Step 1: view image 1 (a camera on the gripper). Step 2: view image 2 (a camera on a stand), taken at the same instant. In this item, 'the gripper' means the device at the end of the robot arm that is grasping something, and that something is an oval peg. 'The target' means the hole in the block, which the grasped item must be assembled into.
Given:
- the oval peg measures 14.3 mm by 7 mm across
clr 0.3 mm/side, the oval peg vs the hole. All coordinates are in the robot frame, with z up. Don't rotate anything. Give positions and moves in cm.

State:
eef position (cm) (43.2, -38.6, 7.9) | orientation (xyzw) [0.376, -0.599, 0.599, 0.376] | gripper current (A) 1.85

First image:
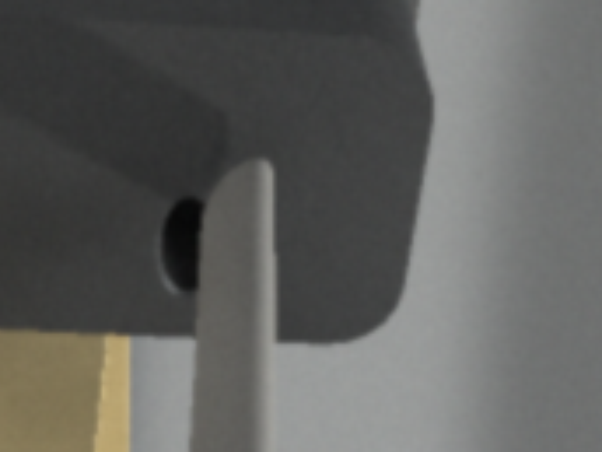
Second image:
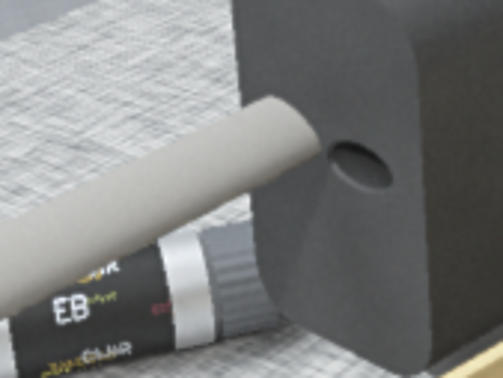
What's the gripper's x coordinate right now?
43.2
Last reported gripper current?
1.85 A
